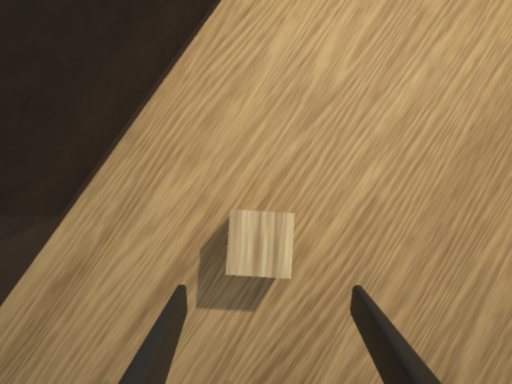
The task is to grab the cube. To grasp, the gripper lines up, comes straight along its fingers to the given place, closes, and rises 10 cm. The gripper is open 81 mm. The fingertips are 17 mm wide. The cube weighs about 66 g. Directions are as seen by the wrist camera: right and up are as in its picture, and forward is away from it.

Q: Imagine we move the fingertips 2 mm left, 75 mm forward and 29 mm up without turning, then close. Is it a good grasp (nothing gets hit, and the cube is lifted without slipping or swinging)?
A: Yes

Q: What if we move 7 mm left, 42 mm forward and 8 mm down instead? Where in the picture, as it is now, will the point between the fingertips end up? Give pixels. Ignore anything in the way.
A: (255, 287)

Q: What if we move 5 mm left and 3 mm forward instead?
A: (258, 296)
